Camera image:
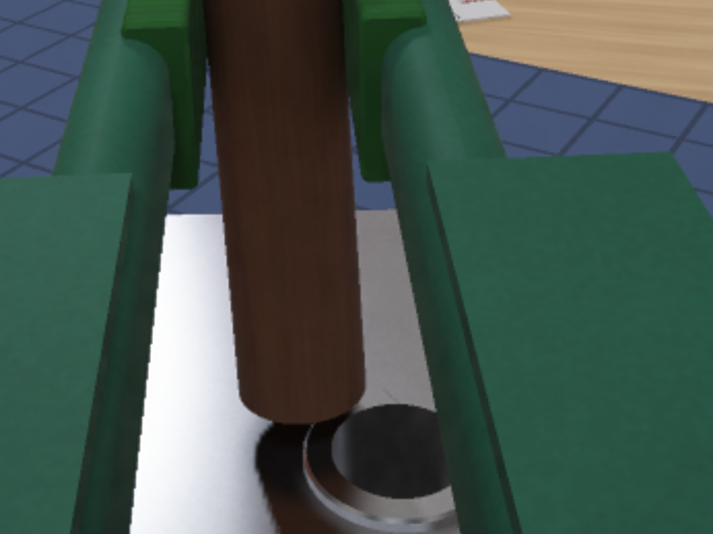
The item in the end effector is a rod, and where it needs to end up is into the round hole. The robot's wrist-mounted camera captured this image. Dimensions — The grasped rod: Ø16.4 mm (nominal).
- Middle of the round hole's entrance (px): (399, 449)
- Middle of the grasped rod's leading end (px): (302, 385)
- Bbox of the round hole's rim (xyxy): [331, 404, 468, 498]
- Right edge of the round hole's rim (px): (467, 449)
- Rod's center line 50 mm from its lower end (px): (273, 13)
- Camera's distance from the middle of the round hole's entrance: 16.5 cm
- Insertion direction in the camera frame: [0.04, 0.93, 0.35]
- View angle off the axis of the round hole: 49 degrees
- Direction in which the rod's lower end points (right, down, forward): [0.08, 0.96, 0.26]
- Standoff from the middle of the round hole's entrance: 3.6 mm
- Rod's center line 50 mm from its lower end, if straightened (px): (288, 26)
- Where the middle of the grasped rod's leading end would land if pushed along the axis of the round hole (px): (303, 408)
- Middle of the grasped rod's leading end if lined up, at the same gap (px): (399, 425)
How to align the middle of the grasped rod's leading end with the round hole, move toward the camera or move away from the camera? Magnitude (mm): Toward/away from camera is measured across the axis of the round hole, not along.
Toward, 7.5 mm
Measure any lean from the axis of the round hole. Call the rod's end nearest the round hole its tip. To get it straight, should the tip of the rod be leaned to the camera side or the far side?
Lean it 6° to the far side.
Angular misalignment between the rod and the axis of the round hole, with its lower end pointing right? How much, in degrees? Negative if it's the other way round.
2
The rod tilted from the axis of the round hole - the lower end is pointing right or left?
Right
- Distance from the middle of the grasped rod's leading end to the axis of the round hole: 14.2 mm
